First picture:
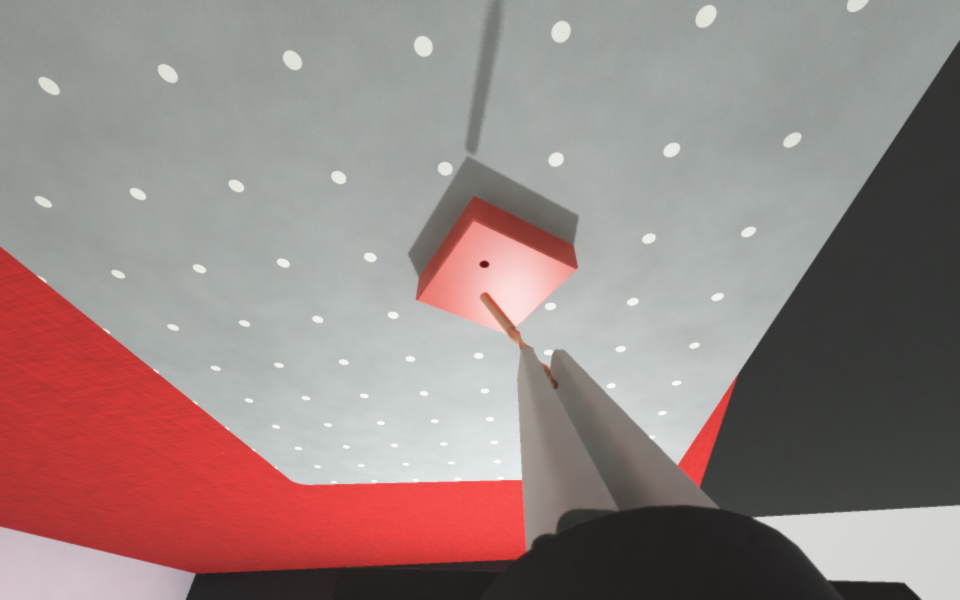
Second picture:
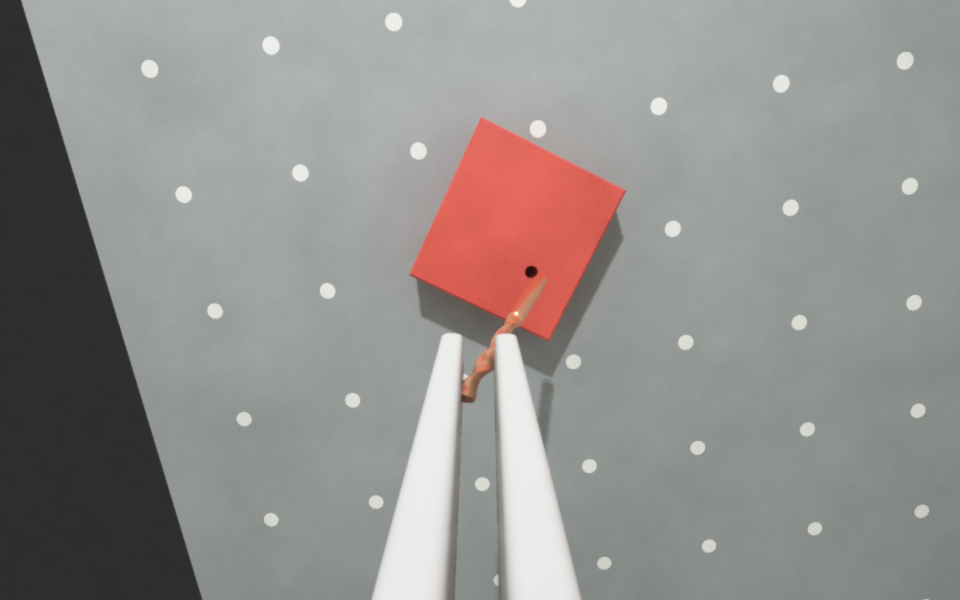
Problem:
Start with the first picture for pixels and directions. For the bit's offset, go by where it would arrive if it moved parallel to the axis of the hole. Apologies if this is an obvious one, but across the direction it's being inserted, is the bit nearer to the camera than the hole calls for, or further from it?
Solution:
nearer
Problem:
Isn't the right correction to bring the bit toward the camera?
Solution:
No
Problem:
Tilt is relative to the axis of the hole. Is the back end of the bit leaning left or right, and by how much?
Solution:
Right, 22°
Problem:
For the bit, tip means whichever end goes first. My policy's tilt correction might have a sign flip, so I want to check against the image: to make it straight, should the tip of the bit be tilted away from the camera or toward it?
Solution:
The tip should be tilted toward the camera.
